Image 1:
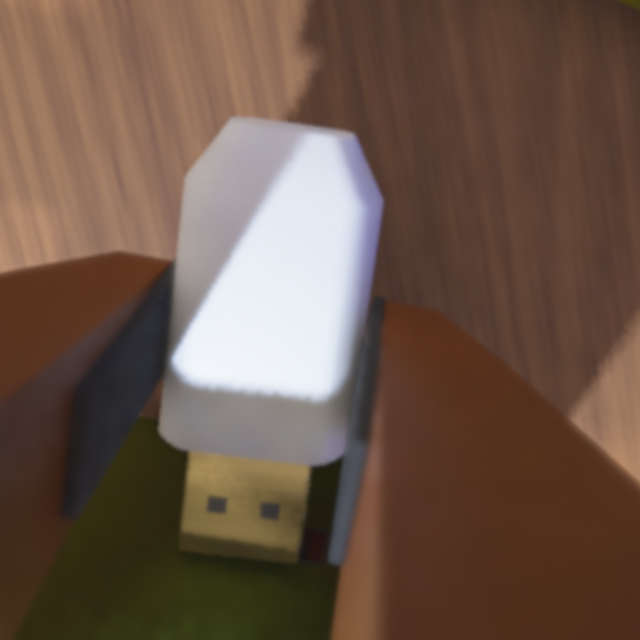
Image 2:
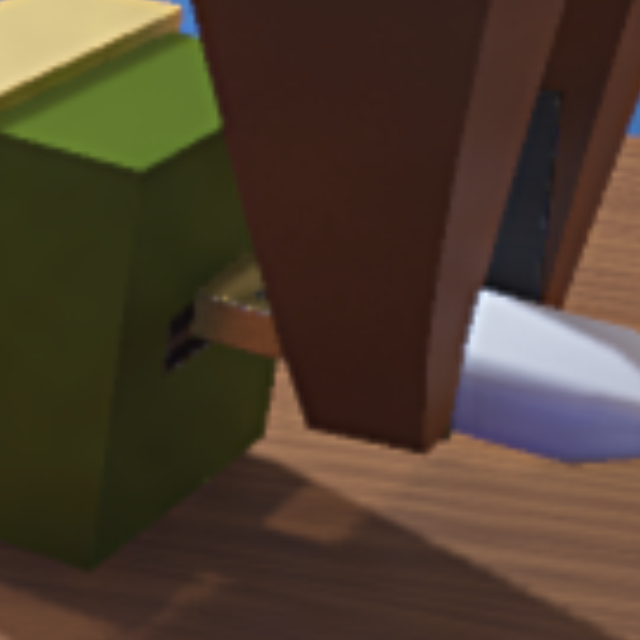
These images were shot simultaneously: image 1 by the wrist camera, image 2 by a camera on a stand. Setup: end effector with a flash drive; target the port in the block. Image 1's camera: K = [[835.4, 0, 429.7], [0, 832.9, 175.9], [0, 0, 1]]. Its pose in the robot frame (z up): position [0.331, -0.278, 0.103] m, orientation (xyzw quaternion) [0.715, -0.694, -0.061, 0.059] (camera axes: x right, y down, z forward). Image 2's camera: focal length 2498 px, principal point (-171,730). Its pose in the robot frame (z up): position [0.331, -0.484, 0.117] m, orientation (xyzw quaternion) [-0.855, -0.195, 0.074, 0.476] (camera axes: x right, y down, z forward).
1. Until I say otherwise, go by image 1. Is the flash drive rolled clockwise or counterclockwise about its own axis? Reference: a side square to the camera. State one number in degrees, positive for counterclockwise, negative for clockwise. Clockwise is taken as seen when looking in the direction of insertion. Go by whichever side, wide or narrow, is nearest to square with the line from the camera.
-6

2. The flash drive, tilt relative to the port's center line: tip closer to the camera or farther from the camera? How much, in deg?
0 degrees

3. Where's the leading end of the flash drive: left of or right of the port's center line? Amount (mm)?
2.3 mm left

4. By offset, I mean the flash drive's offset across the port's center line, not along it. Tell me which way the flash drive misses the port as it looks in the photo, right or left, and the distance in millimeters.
Left, 2.3 millimeters

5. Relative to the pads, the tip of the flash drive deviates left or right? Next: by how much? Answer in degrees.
3 degrees right

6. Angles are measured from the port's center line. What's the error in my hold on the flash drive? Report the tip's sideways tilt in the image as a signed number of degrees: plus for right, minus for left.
3°

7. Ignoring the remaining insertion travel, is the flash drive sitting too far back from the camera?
No.
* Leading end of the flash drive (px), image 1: (241,545)
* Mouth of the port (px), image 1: (265,536)
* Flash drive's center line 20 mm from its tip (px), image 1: (263,365)
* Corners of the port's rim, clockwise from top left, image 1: (212,511), (326,533), (320,563), (199,540)
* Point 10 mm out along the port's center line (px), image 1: (281,452)
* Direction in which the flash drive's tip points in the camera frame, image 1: [-0.15, 0.97, 0.17]
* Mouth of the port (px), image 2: (198,325)
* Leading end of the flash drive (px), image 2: (216,292)
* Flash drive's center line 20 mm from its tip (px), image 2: (413,345)
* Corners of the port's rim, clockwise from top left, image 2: (172,319), (231,280), (224,330), (164,371)
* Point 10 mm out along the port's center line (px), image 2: (292,353)
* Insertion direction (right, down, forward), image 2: [-0.83, -0.34, 0.45]
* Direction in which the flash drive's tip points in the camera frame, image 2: [-0.86, -0.32, 0.40]
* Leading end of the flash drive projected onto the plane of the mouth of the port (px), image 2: (212,291)
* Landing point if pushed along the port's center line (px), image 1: (240,549)

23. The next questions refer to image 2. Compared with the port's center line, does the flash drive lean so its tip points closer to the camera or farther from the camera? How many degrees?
3 degrees closer

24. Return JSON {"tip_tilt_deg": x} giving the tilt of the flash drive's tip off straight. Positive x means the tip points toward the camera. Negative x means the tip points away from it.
{"tip_tilt_deg": 3}

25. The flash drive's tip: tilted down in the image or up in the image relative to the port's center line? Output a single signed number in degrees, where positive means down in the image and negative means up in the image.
1

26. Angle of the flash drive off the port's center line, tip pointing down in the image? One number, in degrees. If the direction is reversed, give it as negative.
1
